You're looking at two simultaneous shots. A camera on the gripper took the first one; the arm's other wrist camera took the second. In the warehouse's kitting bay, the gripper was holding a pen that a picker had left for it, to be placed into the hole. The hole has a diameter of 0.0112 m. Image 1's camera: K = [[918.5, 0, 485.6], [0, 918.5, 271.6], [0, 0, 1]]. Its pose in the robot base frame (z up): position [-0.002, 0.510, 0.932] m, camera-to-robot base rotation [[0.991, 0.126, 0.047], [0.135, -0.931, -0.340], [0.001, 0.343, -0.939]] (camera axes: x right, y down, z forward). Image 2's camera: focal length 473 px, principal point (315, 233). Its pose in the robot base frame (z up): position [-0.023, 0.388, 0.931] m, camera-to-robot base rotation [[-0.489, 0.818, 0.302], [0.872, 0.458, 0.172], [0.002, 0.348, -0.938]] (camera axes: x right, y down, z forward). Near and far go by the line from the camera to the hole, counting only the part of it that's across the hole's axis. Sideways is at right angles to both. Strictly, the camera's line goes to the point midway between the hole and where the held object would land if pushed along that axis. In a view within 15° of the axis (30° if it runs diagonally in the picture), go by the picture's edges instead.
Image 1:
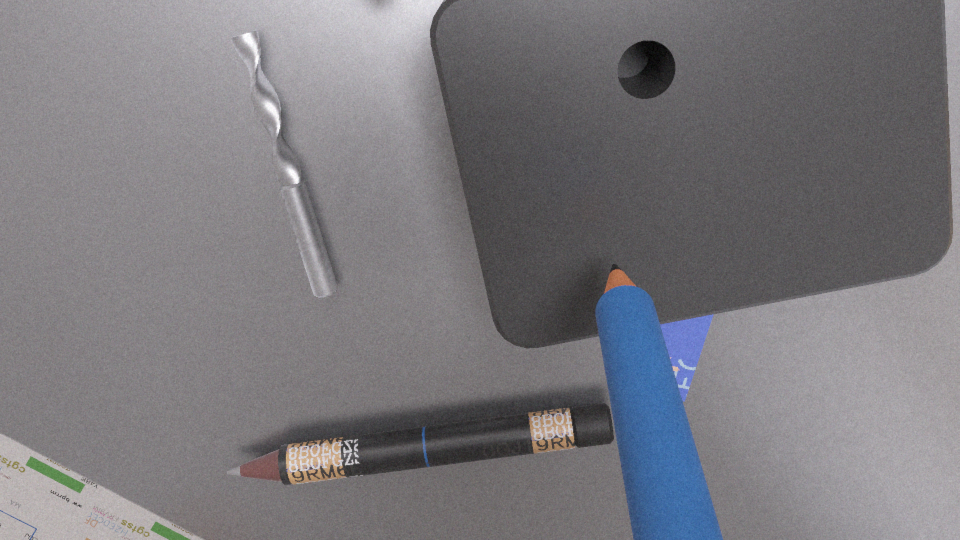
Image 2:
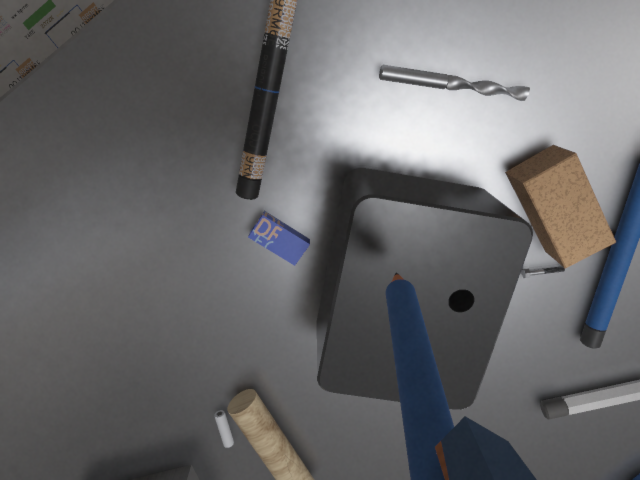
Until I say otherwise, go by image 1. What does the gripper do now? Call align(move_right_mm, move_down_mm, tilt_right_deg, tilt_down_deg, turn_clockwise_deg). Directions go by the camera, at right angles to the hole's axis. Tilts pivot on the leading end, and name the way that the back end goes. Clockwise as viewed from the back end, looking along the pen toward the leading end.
align(6.1, -35.8, 1, -6, 0)
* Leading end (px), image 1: (614, 266)
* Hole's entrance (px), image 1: (646, 69)
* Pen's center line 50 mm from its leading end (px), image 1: (649, 416)
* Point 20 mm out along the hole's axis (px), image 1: (665, 85)
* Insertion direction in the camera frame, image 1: [0.00, -0.34, 0.94]
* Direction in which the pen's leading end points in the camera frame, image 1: [0.03, -0.44, 0.90]
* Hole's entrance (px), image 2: (461, 301)
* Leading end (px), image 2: (396, 273)
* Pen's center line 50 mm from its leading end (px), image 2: (409, 337)
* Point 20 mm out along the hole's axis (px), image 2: (476, 325)
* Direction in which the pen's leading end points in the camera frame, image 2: [0.09, -0.29, 0.95]
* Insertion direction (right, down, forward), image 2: [0.00, -0.35, 0.94]
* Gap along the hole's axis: 12.7 mm
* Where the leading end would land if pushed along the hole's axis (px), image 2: (391, 260)
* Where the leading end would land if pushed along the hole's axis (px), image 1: (606, 245)

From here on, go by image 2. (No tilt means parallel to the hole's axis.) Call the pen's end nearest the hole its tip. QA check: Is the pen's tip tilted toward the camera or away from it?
The tip is tilted 6° away from the camera.

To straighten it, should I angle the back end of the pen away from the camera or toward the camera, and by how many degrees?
Away from the camera, 6 degrees
